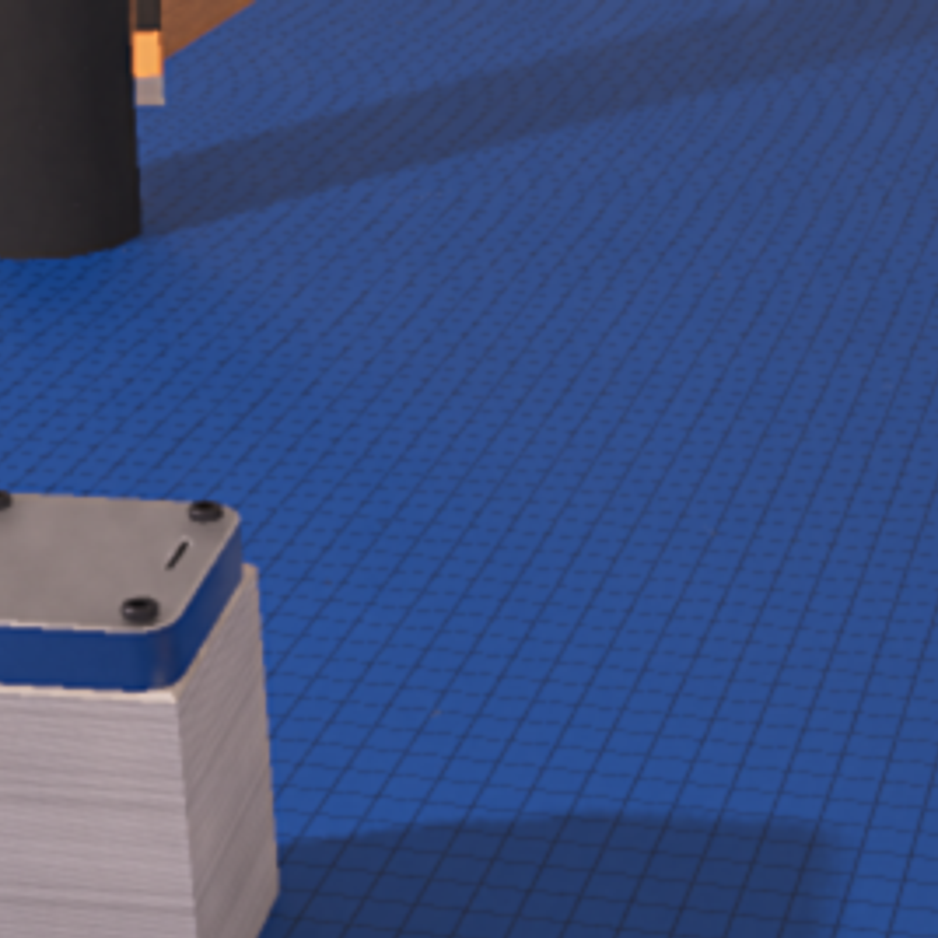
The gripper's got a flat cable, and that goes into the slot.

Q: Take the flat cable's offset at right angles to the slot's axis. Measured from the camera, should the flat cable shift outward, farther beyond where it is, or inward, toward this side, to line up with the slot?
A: Inward
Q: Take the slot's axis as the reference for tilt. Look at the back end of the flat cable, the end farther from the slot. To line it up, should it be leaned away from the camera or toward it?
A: Toward it
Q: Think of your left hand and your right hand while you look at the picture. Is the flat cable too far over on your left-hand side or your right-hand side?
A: It's too far over on the right-hand side.
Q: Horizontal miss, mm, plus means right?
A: 1.5 mm
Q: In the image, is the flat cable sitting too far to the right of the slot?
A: Yes
